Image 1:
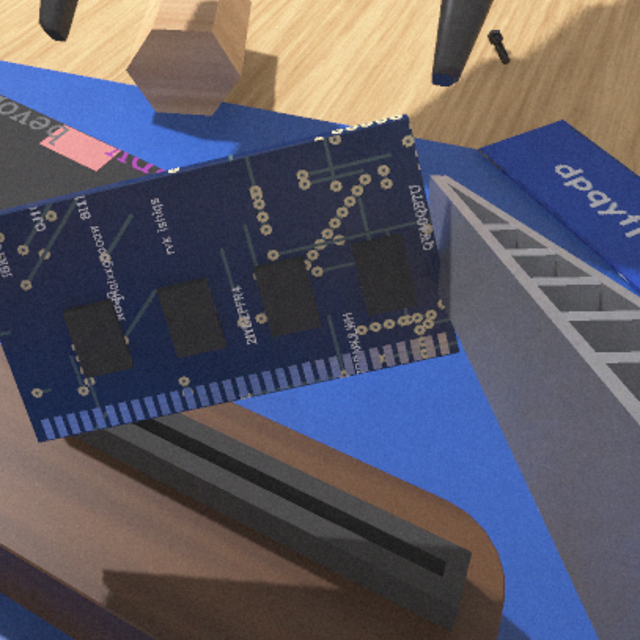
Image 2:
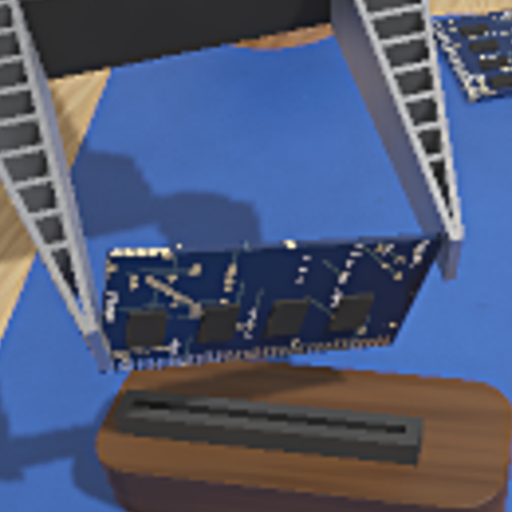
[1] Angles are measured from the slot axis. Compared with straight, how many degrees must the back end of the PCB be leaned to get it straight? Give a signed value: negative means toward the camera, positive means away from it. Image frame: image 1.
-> -16°
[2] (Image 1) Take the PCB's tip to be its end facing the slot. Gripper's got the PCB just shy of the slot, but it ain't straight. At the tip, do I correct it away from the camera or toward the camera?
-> Away
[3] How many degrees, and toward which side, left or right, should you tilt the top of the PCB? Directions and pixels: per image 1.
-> 16 degrees, right
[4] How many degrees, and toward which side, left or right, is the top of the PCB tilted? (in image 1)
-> 16 degrees, left
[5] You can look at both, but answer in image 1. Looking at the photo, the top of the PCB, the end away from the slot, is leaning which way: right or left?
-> left
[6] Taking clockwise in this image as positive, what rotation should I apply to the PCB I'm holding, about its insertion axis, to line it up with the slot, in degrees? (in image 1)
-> +29°
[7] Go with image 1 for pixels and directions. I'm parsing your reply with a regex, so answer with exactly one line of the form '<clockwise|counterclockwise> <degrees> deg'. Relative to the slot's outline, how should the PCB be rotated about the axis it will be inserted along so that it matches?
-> clockwise 29 deg
